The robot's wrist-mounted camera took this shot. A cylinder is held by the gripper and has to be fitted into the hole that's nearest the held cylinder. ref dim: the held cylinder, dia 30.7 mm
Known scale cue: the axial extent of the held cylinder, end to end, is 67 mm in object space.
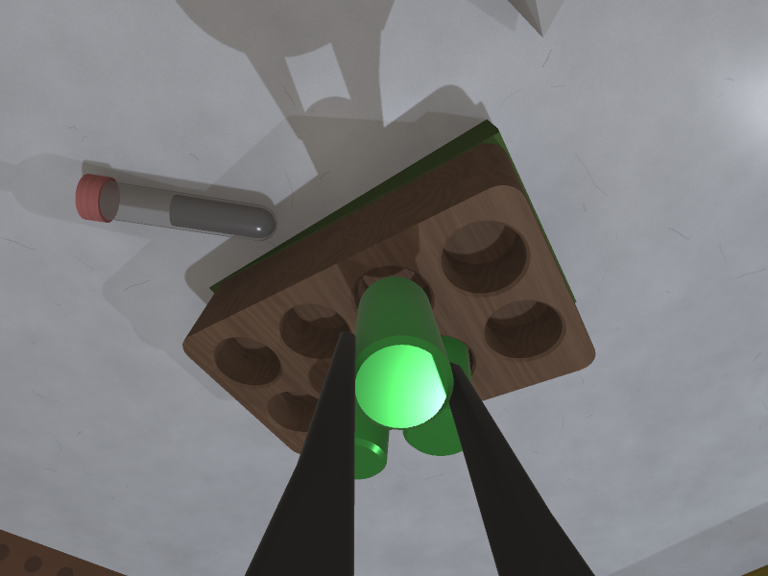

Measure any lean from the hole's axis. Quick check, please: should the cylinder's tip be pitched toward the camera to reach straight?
Yes
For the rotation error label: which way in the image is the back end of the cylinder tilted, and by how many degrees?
Right, 3.4°
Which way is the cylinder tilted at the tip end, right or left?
Left
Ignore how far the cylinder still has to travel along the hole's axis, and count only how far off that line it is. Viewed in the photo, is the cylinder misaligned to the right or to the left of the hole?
Right
